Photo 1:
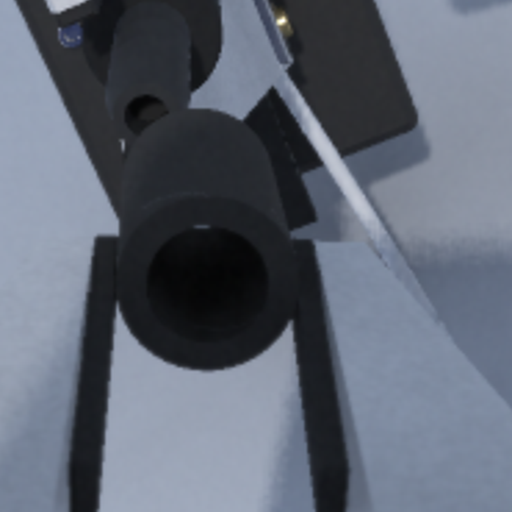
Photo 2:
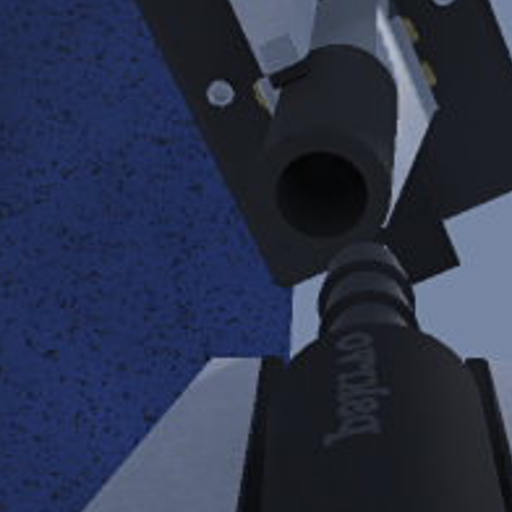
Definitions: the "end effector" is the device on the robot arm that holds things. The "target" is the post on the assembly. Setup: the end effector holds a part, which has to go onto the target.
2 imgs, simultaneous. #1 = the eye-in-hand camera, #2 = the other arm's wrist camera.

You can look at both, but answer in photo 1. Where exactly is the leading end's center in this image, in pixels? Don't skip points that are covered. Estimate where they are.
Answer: [197, 180]
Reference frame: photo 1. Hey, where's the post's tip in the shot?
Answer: [146, 116]
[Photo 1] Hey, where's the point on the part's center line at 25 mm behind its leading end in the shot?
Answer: [206, 275]
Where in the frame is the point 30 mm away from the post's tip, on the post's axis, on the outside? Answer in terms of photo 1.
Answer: [137, 242]
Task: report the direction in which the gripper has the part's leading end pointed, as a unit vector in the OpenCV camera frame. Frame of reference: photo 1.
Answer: [-0.01, -0.34, 0.94]
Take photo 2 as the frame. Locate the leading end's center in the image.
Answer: [321, 195]
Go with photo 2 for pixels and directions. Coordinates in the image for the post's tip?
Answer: [364, 277]
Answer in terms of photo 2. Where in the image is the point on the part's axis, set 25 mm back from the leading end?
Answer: [338, 108]
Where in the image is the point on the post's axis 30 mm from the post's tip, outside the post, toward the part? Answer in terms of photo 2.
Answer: [356, 169]
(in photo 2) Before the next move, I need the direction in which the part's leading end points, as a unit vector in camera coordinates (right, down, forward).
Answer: [-0.05, 0.50, -0.87]
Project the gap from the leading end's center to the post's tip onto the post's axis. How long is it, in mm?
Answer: 11 mm
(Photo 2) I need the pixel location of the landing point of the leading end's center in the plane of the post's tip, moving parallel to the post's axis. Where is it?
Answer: [321, 239]
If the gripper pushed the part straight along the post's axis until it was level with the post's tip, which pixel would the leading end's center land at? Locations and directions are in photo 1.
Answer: [196, 137]
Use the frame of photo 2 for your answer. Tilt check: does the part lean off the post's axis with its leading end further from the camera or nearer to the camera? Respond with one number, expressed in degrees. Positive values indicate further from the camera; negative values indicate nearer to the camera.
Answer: 3
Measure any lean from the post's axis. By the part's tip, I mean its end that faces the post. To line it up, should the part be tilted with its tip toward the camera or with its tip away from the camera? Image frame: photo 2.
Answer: Tilt it 3° with its tip toward the camera.
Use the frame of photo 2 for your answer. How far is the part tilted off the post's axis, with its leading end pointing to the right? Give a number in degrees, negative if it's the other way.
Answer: -4
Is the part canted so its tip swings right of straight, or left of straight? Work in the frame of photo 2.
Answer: Left
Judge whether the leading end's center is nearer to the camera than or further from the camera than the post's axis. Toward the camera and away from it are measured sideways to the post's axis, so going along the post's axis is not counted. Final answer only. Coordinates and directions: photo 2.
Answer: nearer
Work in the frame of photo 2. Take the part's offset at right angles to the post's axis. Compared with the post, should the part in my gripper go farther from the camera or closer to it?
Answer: It should go farther from the camera.
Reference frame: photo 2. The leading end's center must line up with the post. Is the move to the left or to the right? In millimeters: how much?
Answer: right, 4 mm
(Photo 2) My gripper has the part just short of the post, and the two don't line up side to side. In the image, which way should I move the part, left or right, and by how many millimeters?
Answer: Right, 4 mm
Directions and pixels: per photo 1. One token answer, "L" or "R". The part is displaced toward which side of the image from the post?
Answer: R
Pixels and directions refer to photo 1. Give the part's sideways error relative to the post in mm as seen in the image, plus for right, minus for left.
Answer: +5 mm
